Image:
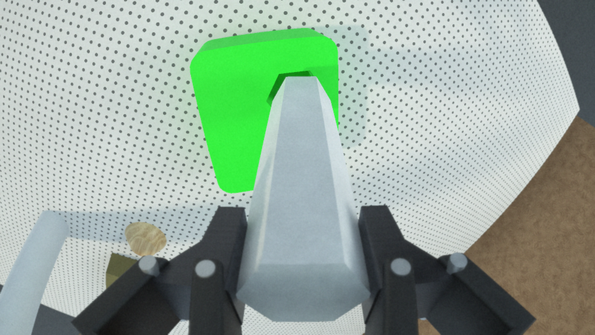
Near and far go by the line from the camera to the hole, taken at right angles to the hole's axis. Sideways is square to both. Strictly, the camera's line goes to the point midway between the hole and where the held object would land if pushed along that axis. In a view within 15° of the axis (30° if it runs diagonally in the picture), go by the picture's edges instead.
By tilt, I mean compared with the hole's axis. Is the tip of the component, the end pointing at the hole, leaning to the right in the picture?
Yes

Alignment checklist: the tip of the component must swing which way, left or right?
left

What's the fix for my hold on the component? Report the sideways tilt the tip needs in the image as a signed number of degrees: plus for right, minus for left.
-10°

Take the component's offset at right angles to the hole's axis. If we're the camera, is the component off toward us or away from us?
toward us

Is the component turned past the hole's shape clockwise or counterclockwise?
clockwise

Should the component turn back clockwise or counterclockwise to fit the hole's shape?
counterclockwise

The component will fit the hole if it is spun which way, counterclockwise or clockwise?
counterclockwise
